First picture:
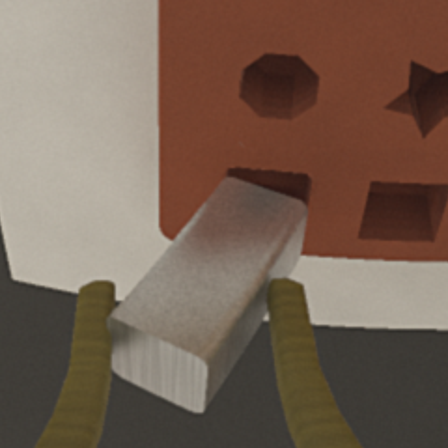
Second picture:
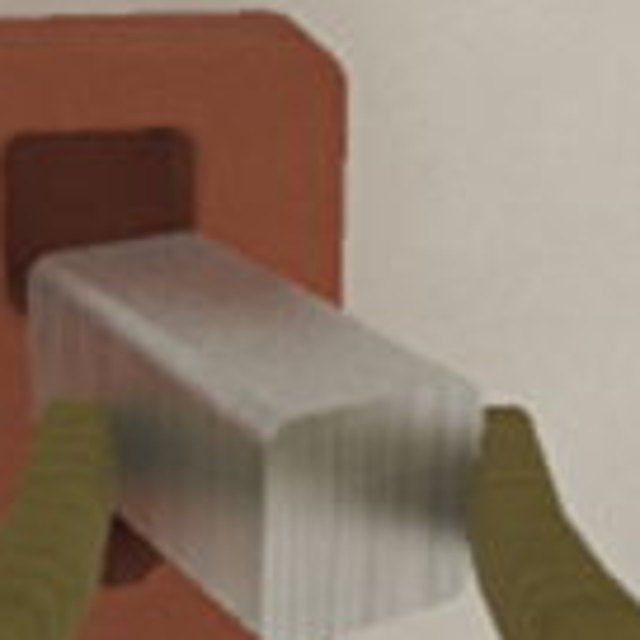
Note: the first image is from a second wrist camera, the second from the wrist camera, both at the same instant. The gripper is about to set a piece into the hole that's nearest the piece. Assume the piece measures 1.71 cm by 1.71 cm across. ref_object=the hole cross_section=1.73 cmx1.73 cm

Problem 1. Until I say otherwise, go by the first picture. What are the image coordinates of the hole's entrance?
x=266, y=203

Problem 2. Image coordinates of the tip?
x=261, y=221

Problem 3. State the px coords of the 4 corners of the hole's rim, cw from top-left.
x=226, y=168, x=313, y=176, x=303, y=236, x=222, y=228

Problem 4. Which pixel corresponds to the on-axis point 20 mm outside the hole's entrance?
x=257, y=276

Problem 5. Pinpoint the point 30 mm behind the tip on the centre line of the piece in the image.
x=180, y=335

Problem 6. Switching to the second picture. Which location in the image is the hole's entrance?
x=100, y=226

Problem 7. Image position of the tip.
x=123, y=340

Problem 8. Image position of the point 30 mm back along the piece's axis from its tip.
x=315, y=474

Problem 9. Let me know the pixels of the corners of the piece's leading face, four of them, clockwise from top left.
x=26, y=257, x=212, y=228, x=211, y=414, x=32, y=452

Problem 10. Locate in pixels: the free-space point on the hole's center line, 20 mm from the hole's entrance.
x=127, y=302

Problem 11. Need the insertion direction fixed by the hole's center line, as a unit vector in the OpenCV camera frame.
[-0.20, -0.30, 0.93]

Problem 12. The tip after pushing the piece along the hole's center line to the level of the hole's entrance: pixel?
x=107, y=294

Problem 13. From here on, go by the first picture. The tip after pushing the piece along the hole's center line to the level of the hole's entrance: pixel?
x=266, y=181

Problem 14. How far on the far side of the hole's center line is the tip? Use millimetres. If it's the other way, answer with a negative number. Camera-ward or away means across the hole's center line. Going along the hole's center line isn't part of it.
-6.4

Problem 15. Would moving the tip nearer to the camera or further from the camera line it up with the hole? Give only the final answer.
Further

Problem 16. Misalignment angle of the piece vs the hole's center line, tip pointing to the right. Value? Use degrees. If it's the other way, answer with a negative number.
20

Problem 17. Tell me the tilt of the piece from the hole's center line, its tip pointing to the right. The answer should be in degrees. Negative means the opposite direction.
20

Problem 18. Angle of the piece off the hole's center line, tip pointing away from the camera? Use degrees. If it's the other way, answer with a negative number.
0

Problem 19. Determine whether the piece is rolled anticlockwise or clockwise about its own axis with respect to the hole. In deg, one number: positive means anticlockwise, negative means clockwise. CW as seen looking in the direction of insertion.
0

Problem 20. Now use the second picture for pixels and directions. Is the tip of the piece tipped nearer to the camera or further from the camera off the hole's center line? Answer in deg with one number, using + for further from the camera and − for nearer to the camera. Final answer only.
-6

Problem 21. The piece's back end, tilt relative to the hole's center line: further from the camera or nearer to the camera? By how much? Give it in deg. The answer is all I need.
Further, 6°
